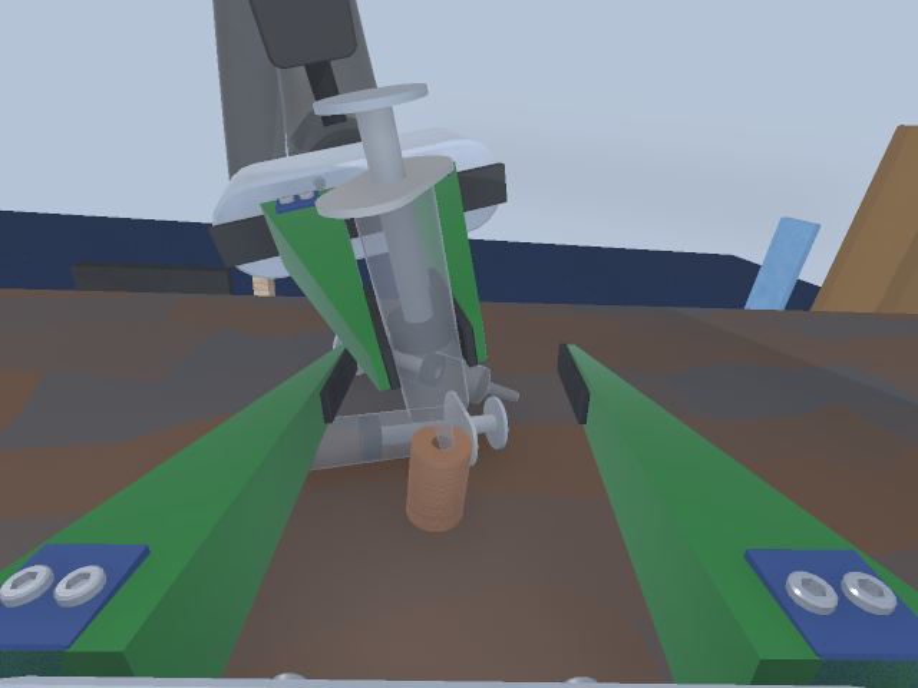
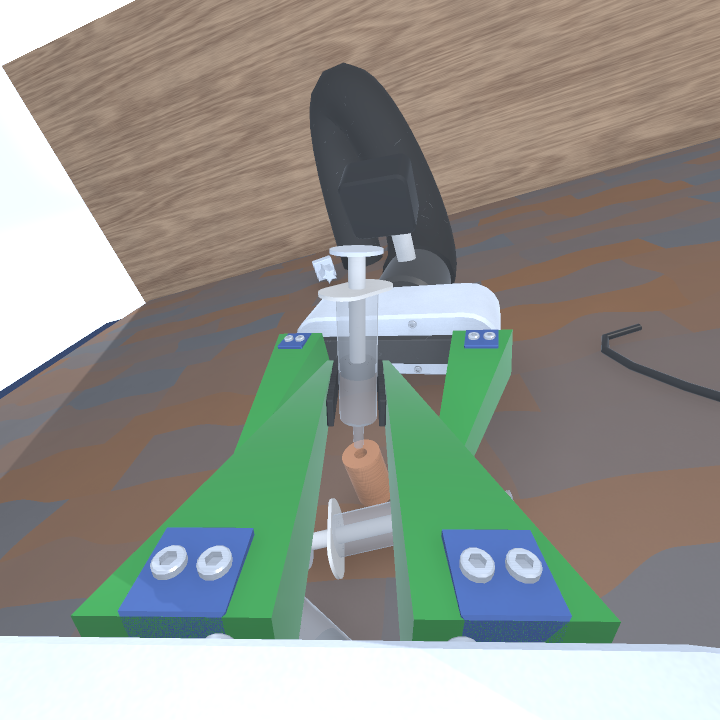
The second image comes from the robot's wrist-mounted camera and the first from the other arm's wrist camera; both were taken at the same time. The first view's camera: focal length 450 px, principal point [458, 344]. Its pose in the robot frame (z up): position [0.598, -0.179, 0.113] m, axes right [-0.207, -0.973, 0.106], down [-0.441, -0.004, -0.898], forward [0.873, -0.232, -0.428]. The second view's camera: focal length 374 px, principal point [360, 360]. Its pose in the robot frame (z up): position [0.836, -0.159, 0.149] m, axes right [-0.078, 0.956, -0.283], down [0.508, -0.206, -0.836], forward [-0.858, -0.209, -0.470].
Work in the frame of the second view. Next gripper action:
Swing the gripped syringe's back end 17 degrees left, pivoting on its bottom. Move the gripped syringe 3.6 mm towards the camera. Then slide it straight in.
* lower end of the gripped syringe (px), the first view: [447, 445]
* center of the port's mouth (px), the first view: [442, 442]
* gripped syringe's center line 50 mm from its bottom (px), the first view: [415, 298]
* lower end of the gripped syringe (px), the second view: [358, 445]
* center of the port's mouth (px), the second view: [360, 453]
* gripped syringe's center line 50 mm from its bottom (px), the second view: [357, 350]
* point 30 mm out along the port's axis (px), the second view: [341, 404]
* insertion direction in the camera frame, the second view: [0.28, 0.84, 0.47]
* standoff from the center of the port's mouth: 1.7 mm
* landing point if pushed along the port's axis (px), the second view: [359, 448]
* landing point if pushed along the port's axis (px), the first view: [446, 449]
